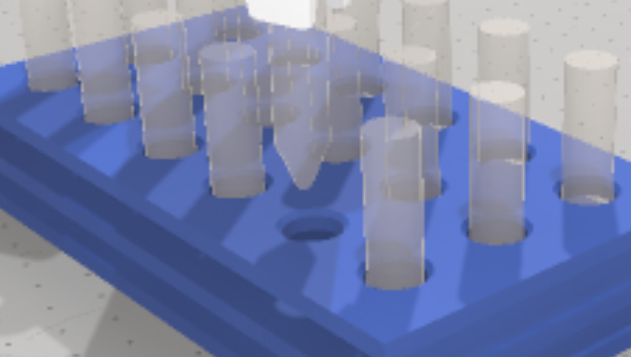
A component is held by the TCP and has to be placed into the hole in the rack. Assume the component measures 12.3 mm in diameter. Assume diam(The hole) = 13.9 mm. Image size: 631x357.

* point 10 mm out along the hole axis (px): [310, 185]
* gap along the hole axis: 9 mm
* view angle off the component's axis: 66.2°
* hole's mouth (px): [312, 224]
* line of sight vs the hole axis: 62.9°
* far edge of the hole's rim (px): [311, 211]
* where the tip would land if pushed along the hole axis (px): [306, 223]
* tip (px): [304, 186]
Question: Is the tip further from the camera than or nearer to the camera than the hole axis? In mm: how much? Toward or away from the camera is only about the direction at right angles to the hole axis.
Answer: 1 mm further
